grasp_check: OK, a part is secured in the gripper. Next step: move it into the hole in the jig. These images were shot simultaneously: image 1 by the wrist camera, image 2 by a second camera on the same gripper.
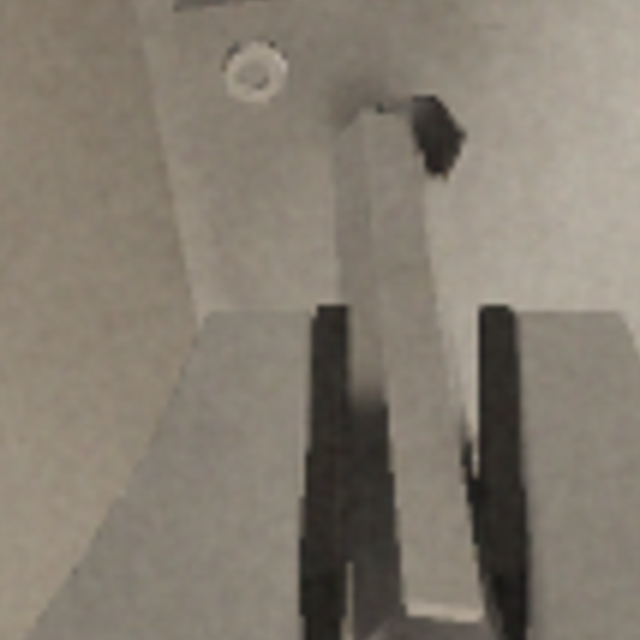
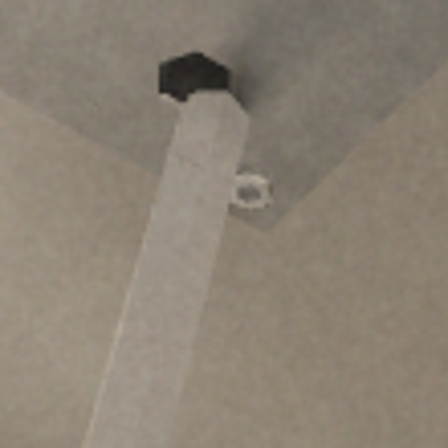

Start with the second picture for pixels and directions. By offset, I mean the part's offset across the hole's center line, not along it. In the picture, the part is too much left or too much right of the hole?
Too much right
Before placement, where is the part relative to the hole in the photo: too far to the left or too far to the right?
It's too far to the right.
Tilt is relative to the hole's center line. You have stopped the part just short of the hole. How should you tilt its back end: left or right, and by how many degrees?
Right, 2°
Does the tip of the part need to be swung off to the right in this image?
No.
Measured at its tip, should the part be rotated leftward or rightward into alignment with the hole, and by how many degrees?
Leftward, 2°
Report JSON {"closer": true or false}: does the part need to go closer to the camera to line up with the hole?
{"closer": true}
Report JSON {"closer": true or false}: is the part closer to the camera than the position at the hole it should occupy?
{"closer": false}
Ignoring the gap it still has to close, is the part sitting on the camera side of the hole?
No
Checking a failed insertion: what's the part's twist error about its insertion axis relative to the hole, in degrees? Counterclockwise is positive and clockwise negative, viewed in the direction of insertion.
-18°
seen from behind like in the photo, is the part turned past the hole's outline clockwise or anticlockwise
clockwise
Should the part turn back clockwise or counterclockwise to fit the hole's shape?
counterclockwise
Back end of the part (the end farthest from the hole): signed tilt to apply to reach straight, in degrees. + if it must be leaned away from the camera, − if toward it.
-2°
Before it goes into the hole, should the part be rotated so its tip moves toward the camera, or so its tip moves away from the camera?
It should be rotated so its tip moves away from the camera.
